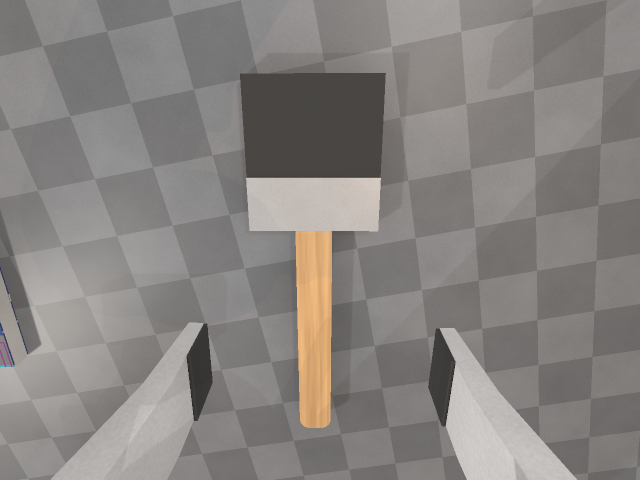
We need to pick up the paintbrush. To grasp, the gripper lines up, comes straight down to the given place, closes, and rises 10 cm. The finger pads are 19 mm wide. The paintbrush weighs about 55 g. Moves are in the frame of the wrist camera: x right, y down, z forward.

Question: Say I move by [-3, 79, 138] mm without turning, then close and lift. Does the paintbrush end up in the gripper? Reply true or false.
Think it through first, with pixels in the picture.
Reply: Open fingertips: [266, 418] and [364, 420]
Their height above the table: 3 mm
Way in: clear.
The fingers overlap it by 9 mm from their tips.
Width at the pads: 17 mm
Once gripped, the pads press on it head-on.
Weight: about 55 g
Center of mass: [314, 226], 121 mm horizontally from the middle of where it's gripped
The pads can hold that.
Answer: true
